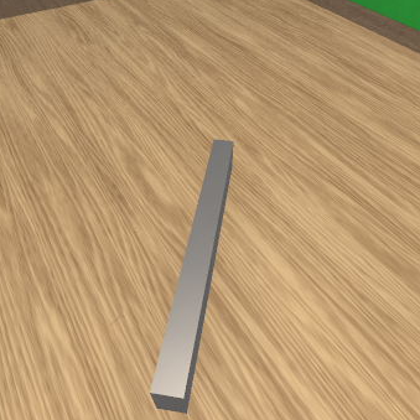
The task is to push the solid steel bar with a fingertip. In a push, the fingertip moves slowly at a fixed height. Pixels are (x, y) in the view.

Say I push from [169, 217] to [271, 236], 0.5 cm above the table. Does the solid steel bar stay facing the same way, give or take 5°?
No.

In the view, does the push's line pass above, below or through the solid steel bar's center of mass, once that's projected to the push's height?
Above it

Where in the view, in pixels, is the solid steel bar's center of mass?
[203, 246]

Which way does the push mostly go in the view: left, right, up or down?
right
